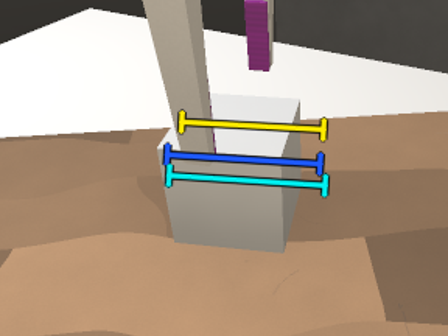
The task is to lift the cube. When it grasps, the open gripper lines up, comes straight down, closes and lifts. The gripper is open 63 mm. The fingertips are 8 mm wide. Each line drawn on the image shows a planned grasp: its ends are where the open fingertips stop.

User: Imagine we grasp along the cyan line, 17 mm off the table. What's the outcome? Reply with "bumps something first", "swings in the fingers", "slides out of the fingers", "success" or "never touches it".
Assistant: success
